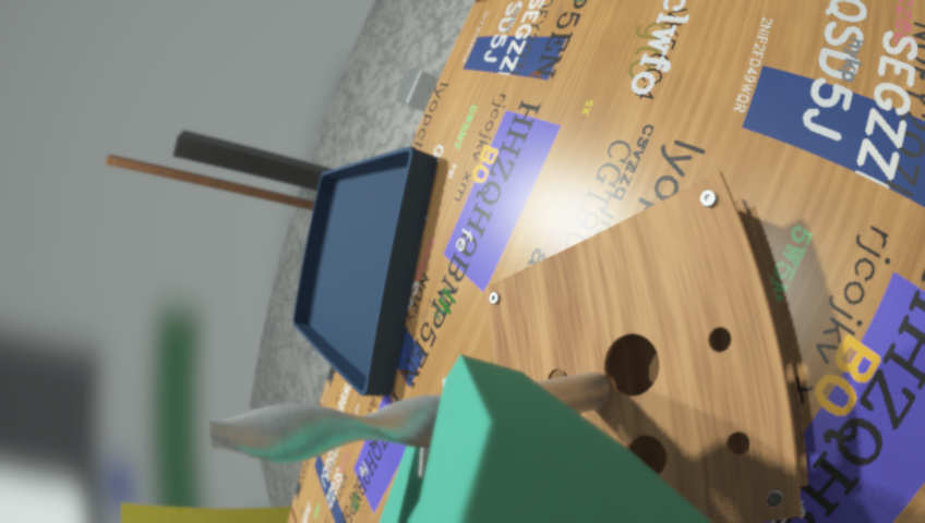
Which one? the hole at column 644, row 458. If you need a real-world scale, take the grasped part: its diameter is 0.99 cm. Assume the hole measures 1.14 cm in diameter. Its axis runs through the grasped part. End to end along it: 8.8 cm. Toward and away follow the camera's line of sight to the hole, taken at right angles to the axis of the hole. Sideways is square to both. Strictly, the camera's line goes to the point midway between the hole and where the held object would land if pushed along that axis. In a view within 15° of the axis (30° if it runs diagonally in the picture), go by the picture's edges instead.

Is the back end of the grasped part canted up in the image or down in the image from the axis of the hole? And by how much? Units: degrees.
down, 2 deg

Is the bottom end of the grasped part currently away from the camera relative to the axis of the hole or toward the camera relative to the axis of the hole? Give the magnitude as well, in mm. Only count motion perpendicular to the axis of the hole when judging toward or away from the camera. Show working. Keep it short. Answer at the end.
Leading end at (596, 389), hole at (644, 458)
Gap along the axis ≈ 0.6 mm
Pushed straight in, it lands at (597, 389)
Its miss has a component of 28.0 px away from the camera
Scale that way ≈ 3.41 px/mm
Offset = 28.0 / 3.41 = 8.2 mm
Answer: away, 8.2 mm

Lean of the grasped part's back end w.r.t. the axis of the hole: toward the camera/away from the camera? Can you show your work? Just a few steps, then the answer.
Leading end at (596, 389)
50 mm back along its center line: (426, 421)
If it were straight, that would be at (439, 406)
The difference has a component of 17.5 px away from the camera
At about 3.22 px/mm, that's 17.5 / 3.22 = 5.4 mm
Its back end leans asin(5.4 / 50) = 6° that way, so its leading end points toward the camera
Answer: away

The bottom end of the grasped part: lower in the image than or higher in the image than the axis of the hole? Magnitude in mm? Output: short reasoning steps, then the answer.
Leading end at (596, 389), hole at (644, 458)
Gap along the axis ≈ 0.6 mm
Pushed straight in, it lands at (597, 389)
Its miss has a component of 79.9 px up in the image
Scale that way ≈ 3.82 px/mm
Offset = 79.9 / 3.82 = 20.9 mm
Answer: higher, 20.9 mm
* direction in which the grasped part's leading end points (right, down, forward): [0.83, 0.08, 0.55]
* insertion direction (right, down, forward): [0.78, 0.16, 0.61]
